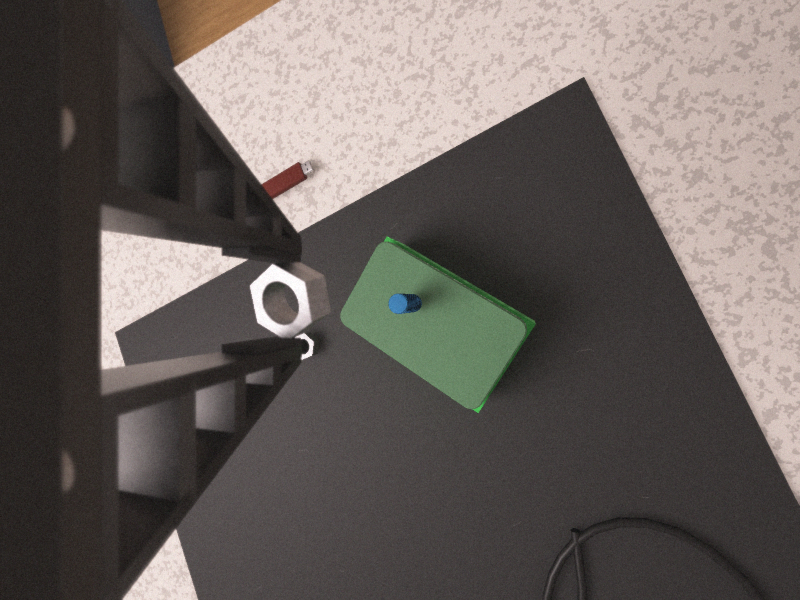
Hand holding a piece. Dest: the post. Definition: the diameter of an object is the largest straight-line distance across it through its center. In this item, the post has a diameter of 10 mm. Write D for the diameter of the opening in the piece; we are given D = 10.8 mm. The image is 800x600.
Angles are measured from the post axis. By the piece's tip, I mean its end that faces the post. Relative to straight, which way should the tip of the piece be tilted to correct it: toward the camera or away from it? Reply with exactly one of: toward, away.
away
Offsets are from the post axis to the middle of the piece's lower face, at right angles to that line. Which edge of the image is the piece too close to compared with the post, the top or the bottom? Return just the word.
top
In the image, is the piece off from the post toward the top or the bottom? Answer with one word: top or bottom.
top
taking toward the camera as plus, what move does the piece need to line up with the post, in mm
-3.6 mm
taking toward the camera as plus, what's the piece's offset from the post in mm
+3.6 mm
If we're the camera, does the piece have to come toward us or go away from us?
away from us
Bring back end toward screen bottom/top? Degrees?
Toward screen top, 14°
